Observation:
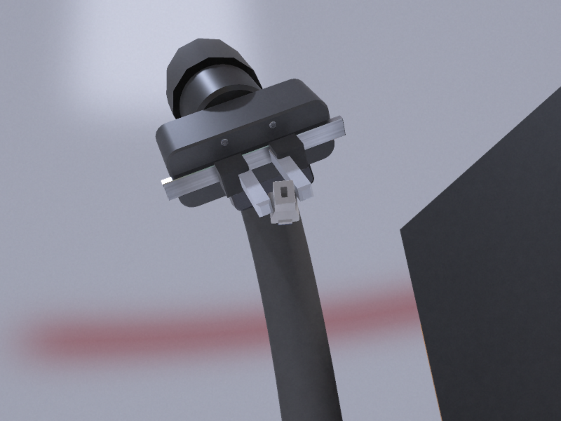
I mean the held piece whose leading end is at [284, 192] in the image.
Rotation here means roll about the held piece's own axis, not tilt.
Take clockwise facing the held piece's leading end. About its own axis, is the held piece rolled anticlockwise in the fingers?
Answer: no
